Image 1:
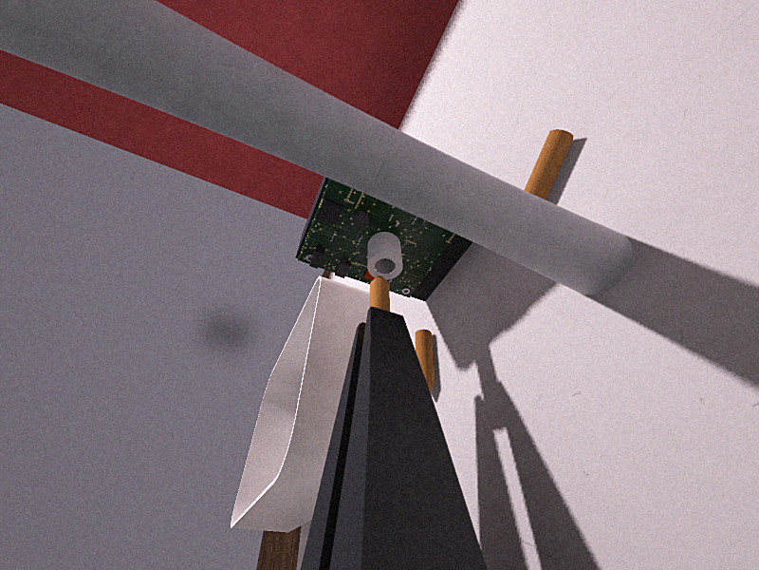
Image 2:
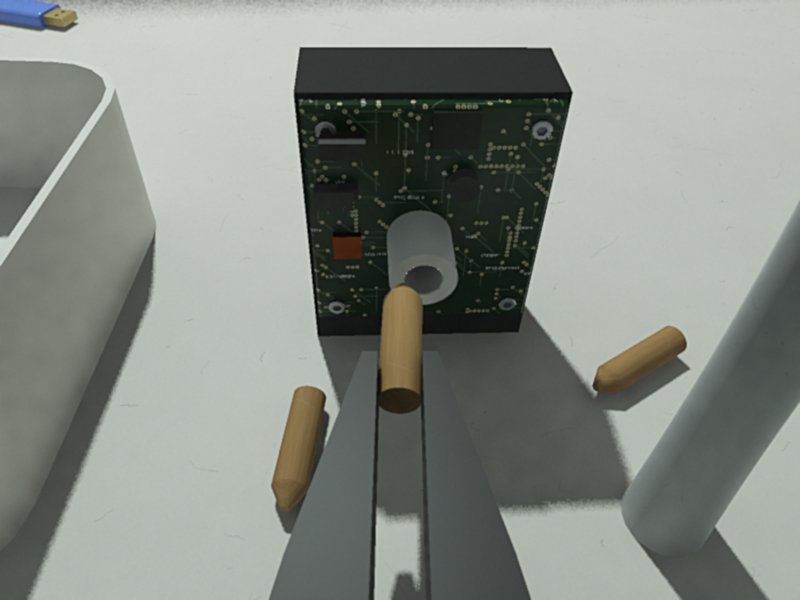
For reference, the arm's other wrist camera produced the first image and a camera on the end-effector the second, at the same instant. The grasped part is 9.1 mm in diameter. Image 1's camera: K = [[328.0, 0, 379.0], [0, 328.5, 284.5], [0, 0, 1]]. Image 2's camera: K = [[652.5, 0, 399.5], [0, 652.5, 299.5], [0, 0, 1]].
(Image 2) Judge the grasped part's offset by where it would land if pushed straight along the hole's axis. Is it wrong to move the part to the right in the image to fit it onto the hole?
No
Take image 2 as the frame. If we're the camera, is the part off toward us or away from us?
toward us
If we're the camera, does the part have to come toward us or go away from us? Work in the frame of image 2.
away from us
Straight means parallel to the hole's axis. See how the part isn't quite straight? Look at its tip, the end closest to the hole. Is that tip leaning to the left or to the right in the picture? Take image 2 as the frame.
Right
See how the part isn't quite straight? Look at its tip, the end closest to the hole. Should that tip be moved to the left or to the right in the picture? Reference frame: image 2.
Left
